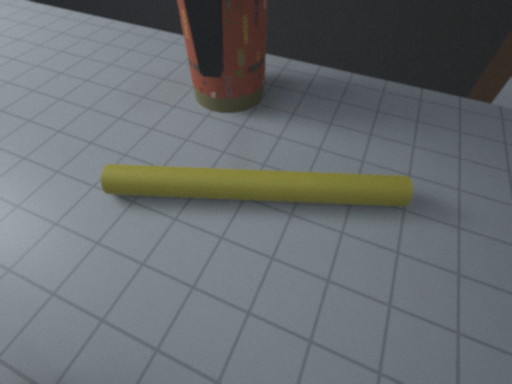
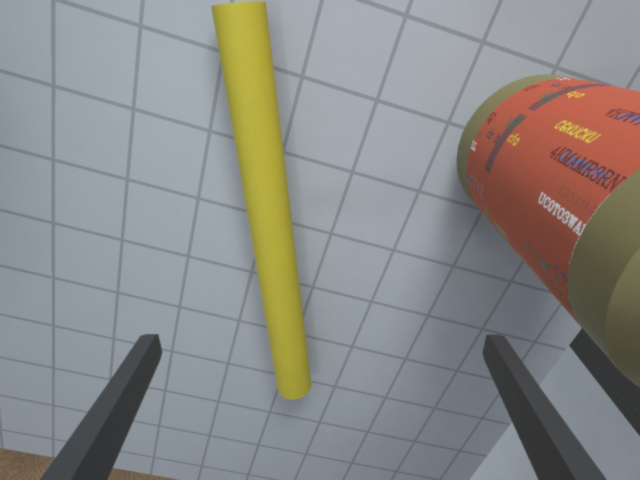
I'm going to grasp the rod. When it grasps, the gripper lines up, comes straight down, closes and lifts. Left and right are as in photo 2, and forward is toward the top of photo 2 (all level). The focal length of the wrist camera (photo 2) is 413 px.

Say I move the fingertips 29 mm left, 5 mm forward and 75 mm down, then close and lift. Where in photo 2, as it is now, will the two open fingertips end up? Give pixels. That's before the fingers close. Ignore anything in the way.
(150, 216) and (357, 216)

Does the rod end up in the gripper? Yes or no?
No

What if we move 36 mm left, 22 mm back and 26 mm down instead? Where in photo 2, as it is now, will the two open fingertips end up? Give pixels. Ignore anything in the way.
(96, 339) and (346, 340)

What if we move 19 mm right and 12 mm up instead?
(218, 375) and (576, 376)

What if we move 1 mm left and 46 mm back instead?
(183, 452) and (456, 453)

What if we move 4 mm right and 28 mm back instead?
(190, 414) and (480, 414)

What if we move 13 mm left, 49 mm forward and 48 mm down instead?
(143, 125) and (418, 126)

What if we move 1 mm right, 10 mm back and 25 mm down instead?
(193, 315) and (455, 315)
